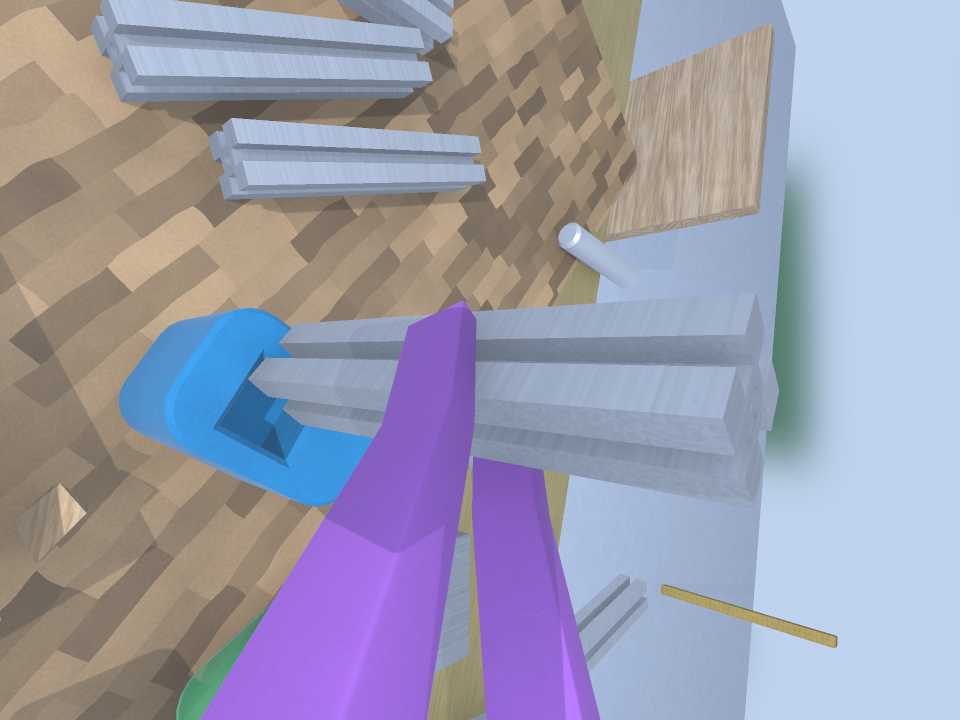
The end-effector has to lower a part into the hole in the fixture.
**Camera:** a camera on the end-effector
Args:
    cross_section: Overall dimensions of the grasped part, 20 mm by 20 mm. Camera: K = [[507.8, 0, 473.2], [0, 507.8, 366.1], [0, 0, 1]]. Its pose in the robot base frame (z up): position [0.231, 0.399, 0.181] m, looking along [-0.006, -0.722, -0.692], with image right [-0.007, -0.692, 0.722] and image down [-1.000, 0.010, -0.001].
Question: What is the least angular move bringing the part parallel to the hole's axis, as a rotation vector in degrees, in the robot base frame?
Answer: [-2, 1, 0]
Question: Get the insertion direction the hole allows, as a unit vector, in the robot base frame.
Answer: [0.00, 0.00, -1.00]
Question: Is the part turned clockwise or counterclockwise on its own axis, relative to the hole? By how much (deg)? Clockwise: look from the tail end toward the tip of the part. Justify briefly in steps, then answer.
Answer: Across its tip, its midline runs from [275, 402] to [319, 348]
Matched to the hole, that would run from [279, 405] to [315, 344]
So it's rolled about 8° clockwise
Final answer: 8° clockwise
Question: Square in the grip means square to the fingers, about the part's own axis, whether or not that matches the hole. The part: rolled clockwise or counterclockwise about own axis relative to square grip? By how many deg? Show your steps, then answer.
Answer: Across its tip, its midline runs from [275, 402] to [319, 348]
Square in the fingers, that would run from [275, 402] to [319, 348]
So it's rolled about 0°
Final answer: 0°
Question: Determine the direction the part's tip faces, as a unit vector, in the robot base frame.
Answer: [0.02, 0.04, -1.00]
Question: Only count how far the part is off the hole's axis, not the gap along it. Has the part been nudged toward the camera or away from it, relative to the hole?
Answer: Away from it
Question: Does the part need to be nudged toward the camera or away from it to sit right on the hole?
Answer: Toward it
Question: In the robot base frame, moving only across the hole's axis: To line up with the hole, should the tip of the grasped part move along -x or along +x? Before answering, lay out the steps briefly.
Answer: Move toward the bottom of the picture ≈ 10.1 mm, along [-0.99, 0.11, 0.00]
Move to the far side ≈ -4.6 mm, along [-0.11, -0.99, 0.00]
x: 10.1 × -0.99 + -4.6 × -0.11 = -9.5 mm
Final answer: -x
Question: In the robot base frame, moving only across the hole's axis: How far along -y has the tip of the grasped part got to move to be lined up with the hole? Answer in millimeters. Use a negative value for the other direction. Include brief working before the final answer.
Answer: Move toward the bottom of the picture ≈ 10.1 mm, along [-0.99, 0.11, 0.00]
Move to the far side ≈ -4.6 mm, along [-0.11, -0.99, 0.00]
y: 10.1 × 0.11 + -4.6 × -0.99 = 5.7 mm
Final answer: -5.7
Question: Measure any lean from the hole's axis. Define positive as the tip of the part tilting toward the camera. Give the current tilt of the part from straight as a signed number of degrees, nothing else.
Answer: 2
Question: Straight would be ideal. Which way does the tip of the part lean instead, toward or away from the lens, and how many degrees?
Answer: Toward the lens, 2°
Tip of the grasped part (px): [297, 374]
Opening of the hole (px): [277, 409]
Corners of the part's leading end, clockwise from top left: [295, 323], [341, 370], [300, 424], [247, 379]
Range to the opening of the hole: 14.9 cm
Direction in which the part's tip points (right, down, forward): [-0.75, -0.02, 0.67]
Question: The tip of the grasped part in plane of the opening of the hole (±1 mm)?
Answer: Yes
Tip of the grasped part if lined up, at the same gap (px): [278, 410]
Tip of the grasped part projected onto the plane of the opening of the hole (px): [296, 374]
